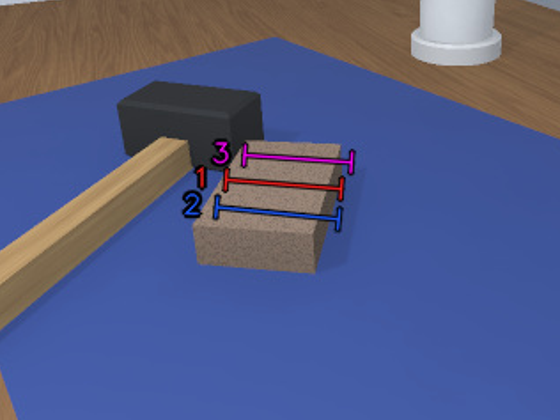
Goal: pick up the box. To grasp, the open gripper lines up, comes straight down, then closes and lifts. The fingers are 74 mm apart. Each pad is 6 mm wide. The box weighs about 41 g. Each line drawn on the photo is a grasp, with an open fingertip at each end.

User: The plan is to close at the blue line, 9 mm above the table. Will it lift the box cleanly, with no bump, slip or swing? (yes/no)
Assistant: yes
